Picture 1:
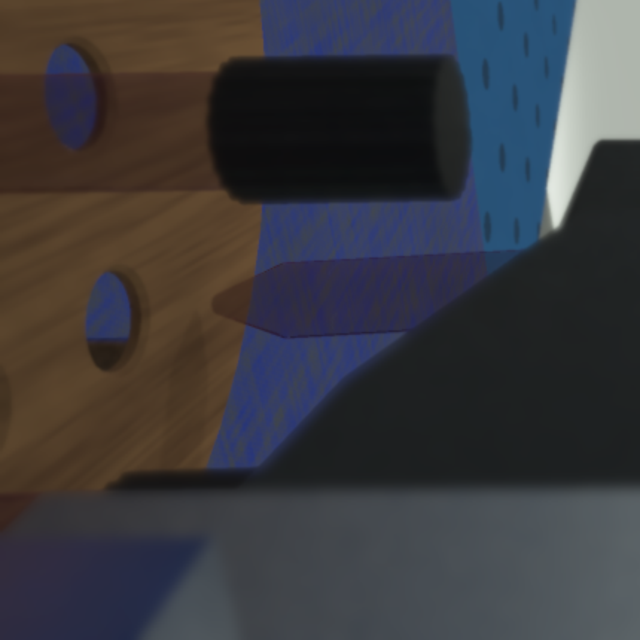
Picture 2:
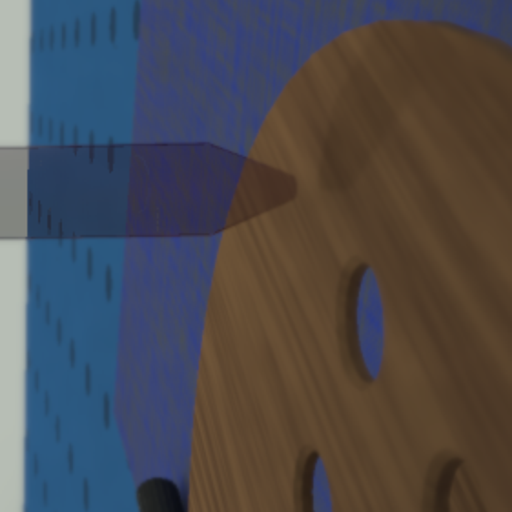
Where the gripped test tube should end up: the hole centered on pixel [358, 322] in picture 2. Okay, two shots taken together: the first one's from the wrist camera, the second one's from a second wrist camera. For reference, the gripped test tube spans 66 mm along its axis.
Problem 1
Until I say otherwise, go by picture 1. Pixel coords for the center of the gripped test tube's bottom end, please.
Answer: (216, 304)

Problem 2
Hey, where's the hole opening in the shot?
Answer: (119, 321)

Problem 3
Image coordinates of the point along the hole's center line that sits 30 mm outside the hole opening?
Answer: (449, 313)

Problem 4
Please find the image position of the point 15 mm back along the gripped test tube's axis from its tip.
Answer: (359, 296)

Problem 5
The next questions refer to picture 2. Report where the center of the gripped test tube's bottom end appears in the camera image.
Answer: (293, 187)

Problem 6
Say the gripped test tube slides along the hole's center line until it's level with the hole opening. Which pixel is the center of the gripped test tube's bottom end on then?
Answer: (316, 187)

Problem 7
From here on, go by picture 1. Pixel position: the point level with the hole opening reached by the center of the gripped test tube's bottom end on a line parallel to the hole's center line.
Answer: (197, 304)

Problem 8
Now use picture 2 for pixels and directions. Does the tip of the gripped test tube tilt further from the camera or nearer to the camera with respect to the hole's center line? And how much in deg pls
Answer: 1° nearer

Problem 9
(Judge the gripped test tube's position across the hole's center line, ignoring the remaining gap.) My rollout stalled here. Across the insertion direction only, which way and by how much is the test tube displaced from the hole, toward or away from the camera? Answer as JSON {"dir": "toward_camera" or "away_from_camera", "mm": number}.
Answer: {"dir": "away_from_camera", "mm": 9}

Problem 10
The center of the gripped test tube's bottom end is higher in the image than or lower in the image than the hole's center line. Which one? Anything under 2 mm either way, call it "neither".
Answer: higher

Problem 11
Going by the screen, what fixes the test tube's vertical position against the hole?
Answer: Bring it lower

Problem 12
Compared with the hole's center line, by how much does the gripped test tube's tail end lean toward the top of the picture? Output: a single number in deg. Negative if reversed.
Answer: -2

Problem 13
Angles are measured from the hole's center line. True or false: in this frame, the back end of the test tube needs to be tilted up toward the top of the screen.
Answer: True
